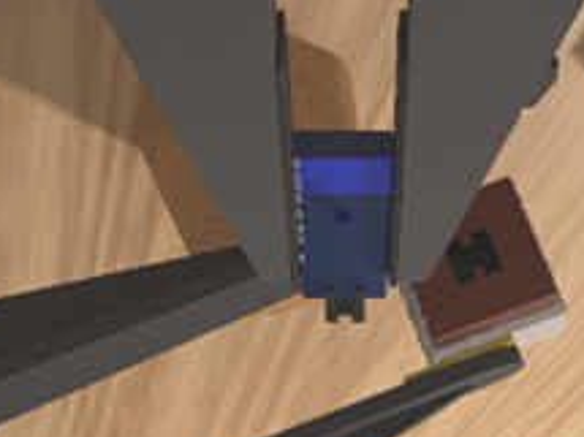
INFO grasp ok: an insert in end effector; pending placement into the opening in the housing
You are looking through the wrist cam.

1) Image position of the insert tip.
[345, 310]
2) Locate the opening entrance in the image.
[472, 256]
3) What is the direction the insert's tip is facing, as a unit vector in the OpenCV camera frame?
[0.00, 0.49, 0.87]
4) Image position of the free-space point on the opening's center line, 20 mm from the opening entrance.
[471, 215]
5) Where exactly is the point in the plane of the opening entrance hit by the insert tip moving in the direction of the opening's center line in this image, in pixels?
[345, 312]
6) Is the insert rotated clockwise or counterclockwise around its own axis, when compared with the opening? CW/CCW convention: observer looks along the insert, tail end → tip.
Clockwise
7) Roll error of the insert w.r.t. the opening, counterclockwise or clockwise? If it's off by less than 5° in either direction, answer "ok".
Clockwise
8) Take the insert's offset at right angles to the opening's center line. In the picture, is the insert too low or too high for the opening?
It's too low in the picture.
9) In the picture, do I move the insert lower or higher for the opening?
Move it higher in the picture.
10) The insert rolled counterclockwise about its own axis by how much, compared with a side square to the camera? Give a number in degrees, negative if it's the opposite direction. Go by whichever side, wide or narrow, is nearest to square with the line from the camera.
-1
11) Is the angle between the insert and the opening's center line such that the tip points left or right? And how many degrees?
Left, 5°
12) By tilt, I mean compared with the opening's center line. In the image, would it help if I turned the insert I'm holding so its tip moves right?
Yes
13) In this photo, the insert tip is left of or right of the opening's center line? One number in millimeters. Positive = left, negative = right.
17.5
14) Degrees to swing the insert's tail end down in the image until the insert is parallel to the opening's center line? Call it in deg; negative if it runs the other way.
19
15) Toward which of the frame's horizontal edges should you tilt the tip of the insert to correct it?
Toward the top edge
